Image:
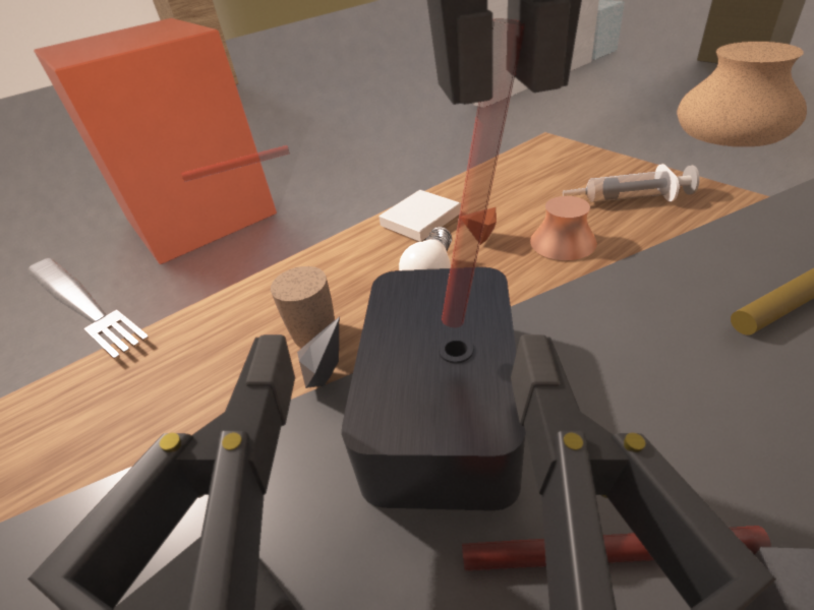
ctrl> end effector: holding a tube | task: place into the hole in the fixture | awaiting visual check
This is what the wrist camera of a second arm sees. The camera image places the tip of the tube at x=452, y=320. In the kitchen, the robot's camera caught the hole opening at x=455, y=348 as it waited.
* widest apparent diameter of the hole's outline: 23 px
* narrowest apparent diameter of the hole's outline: 16 px
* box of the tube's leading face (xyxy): [441, 313, 463, 327]
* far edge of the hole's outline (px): x=455, y=340
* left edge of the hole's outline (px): x=444, y=349
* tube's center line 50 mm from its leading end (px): x=477, y=189
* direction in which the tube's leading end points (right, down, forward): [-0.08, 0.78, 0.62]
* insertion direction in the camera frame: [0.11, 0.76, 0.64]
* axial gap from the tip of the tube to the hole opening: 15.5 mm
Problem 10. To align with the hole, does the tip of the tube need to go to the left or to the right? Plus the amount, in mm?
right, 0.5 mm
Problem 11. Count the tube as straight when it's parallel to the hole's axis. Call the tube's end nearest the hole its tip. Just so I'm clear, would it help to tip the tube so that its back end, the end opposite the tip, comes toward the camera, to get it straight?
Yes
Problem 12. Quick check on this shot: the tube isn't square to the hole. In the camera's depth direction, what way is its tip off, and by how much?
Toward the camera, 2.4°
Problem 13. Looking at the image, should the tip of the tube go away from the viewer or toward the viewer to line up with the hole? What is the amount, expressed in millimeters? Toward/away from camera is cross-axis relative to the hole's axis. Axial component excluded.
away, 1.2 mm
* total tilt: 11.3°
